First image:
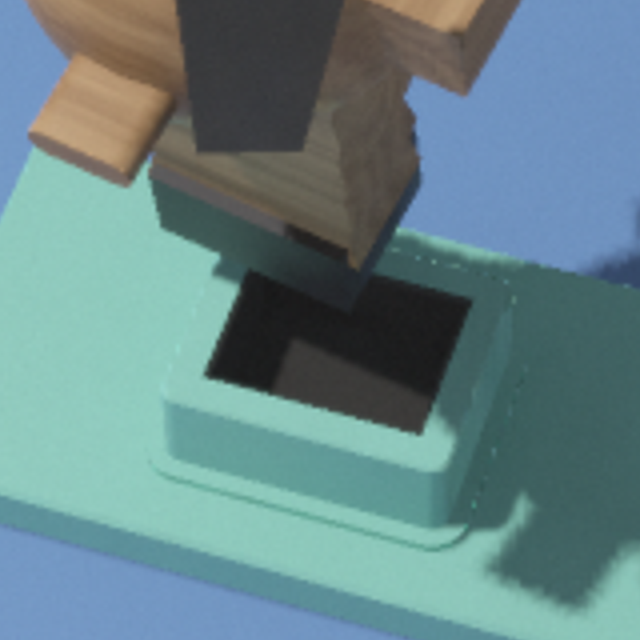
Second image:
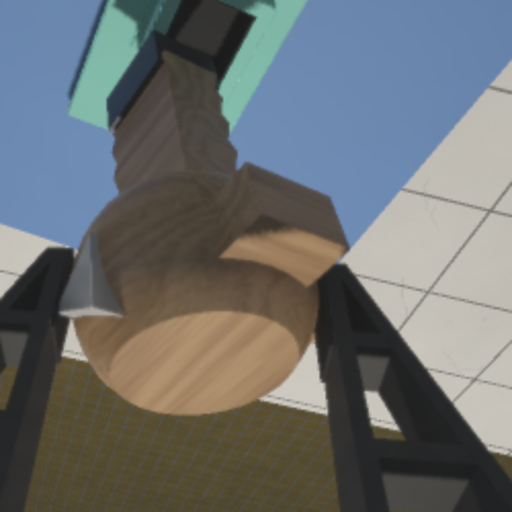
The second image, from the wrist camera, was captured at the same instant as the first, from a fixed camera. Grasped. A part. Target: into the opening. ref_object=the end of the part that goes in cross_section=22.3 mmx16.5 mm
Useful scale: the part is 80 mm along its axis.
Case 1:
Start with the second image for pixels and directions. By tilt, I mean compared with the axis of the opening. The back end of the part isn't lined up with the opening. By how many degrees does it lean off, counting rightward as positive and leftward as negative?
+11°
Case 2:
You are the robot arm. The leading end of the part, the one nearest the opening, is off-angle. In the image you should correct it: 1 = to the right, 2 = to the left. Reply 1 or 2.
1
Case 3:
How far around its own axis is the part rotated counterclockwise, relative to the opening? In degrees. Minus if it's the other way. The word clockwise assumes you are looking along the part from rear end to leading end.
-10
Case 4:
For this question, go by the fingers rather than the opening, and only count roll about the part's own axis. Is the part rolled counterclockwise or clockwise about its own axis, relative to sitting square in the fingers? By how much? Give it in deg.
Clockwise, 32 degrees
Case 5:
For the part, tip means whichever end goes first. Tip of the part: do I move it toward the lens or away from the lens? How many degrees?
Away from the lens, 3°
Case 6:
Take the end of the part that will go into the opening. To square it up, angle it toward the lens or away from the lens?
Away from the lens
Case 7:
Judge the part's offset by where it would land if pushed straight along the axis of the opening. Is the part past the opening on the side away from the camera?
Yes
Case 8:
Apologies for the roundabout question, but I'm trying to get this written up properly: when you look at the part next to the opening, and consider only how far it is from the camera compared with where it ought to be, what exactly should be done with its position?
Move it closer to the camera
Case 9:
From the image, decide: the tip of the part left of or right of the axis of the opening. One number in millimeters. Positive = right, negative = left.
-9.7
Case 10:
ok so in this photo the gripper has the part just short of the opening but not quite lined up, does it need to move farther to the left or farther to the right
farther to the right
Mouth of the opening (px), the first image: (338, 337)
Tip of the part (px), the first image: (292, 211)
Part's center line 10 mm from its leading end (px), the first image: (284, 168)
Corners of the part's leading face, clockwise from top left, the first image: (239, 111), (416, 190), (346, 312), (168, 232)
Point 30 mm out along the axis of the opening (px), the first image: (337, 165)
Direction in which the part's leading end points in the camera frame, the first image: [0.08, 0.37, 0.93]
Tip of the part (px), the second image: (157, 76)
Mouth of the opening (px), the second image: (201, 44)
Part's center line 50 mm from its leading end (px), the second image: (182, 228)
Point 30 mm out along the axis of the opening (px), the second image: (196, 111)
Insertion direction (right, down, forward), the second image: [0.10, -0.63, 0.77]
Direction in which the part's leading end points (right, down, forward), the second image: [-0.08, -0.69, 0.72]
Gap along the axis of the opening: 9.1 mm
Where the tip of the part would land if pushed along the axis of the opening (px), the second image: (160, 58)
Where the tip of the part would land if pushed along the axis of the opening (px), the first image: (293, 262)
